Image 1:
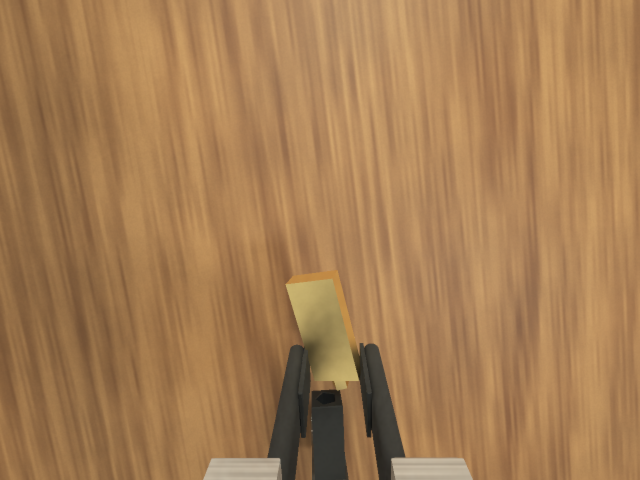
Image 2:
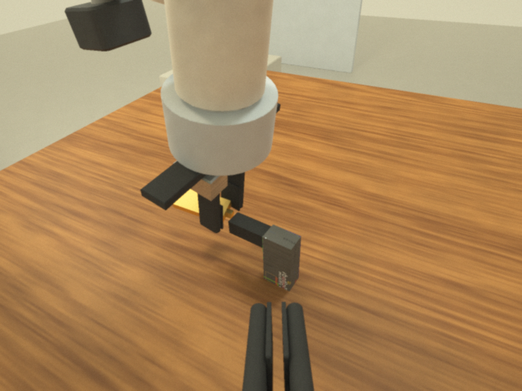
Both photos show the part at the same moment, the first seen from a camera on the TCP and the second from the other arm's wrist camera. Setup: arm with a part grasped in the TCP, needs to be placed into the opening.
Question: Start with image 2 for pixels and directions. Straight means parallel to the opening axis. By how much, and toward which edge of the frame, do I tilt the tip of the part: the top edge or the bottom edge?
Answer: 4° toward the bottom edge
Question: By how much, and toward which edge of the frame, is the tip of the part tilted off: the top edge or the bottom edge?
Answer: 4° toward the top edge
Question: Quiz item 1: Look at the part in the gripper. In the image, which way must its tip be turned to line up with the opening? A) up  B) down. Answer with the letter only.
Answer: B
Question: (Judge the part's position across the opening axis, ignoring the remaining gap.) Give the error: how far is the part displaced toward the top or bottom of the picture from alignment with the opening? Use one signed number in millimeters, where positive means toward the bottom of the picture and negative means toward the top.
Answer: -4.9 mm
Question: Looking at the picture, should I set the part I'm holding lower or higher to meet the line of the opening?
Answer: lower
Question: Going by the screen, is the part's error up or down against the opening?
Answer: The error is up on the screen.
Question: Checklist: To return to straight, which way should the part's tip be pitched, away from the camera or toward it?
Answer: The tip should be pitched 14° toward the camera.
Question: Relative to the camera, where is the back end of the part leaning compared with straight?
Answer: Toward the camera
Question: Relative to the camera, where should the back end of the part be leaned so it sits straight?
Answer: Away from the camera
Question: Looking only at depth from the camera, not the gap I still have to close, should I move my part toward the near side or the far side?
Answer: Toward the near side.
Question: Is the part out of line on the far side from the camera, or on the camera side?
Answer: On the far side from the camera, 4.0 mm.
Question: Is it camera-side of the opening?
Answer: No.
